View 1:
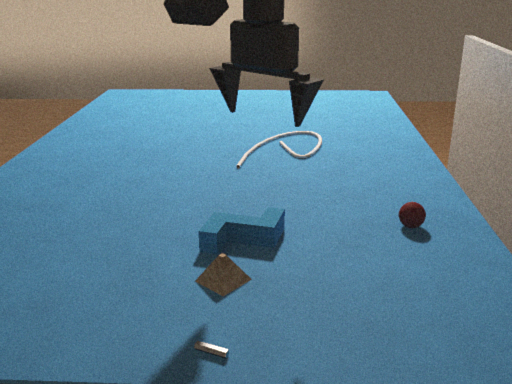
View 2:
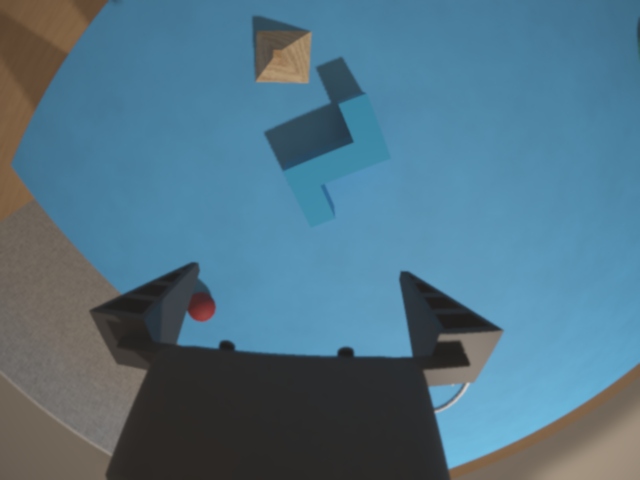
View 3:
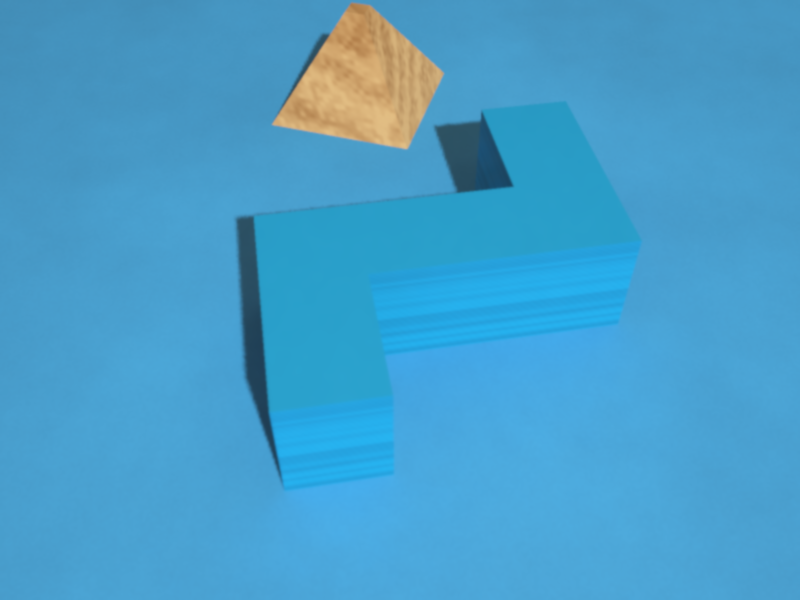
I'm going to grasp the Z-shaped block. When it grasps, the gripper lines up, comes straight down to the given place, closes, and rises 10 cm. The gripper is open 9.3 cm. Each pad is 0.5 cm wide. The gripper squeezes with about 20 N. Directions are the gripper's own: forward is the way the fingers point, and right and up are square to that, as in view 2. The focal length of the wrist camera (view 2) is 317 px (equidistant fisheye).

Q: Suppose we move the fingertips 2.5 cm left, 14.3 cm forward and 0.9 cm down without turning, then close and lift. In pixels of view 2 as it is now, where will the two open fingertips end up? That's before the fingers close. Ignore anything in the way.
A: [228, 181] and [334, 184]

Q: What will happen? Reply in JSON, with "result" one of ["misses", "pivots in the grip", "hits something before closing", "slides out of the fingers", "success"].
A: {"result": "success"}

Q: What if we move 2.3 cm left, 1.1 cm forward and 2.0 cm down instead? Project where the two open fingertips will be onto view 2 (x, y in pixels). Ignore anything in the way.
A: [173, 282] and [345, 291]

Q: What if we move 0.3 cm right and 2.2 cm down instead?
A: [212, 303] and [397, 311]

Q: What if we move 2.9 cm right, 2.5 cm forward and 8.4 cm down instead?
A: [274, 349] and [408, 351]

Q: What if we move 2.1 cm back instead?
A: [183, 295] and [408, 306]

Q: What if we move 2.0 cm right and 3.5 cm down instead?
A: [248, 324] and [423, 328]

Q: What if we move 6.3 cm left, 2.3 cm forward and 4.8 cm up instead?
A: [97, 158] and [265, 151]

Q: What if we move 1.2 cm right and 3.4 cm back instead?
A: [201, 319] and [445, 326]

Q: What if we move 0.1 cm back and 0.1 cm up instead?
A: [198, 267] and [400, 275]
